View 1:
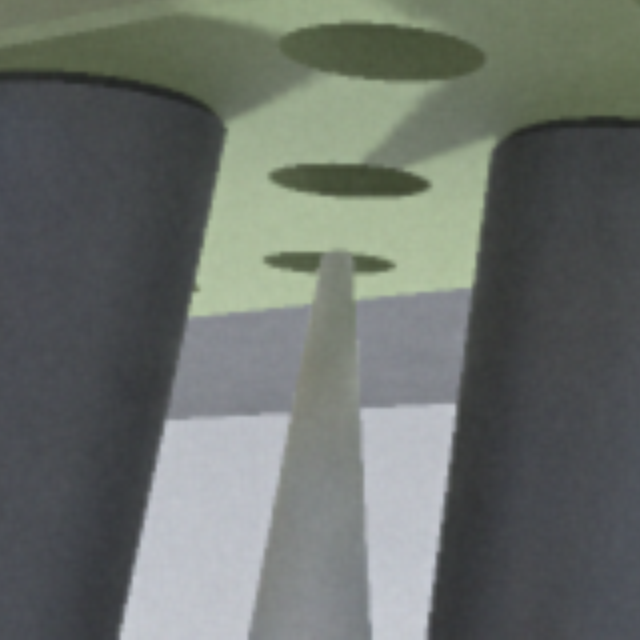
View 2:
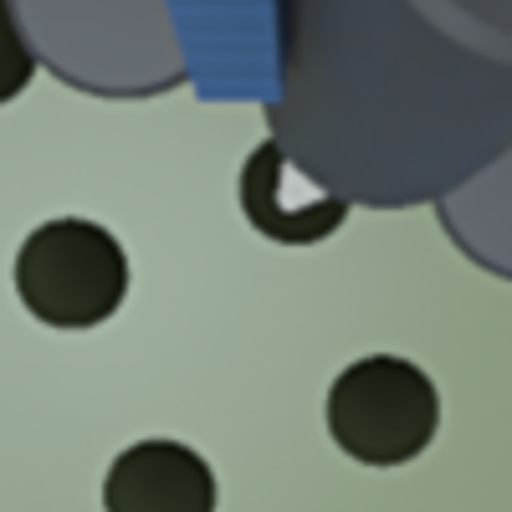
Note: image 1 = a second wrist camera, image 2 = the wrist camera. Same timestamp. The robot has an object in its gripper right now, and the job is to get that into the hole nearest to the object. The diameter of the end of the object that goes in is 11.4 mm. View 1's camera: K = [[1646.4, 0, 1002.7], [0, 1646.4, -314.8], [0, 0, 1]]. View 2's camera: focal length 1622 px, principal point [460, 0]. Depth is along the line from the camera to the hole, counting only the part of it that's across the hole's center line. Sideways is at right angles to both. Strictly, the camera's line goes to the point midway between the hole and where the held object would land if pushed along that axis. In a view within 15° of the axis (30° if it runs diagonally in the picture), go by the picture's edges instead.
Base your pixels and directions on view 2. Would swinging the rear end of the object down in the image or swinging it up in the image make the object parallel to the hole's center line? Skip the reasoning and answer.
Down
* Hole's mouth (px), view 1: [350, 181]
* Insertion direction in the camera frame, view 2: [0.00, -0.06, 1.00]
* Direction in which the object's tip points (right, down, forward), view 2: [-0.23, 0.28, 0.93]
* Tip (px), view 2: [290, 197]
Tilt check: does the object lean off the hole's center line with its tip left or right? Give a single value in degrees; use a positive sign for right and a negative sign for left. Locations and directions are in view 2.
-13
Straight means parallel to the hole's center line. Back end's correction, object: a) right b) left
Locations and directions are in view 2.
b
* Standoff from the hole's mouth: 5.8 mm
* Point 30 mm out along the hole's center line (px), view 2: [260, 251]
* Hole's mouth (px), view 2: [296, 188]
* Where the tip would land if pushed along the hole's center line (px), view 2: [296, 187]
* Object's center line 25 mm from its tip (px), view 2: [329, 150]
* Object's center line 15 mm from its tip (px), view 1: [323, 447]
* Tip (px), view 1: [336, 258]
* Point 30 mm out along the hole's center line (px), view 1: [274, 621]
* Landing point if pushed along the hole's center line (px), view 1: [350, 181]
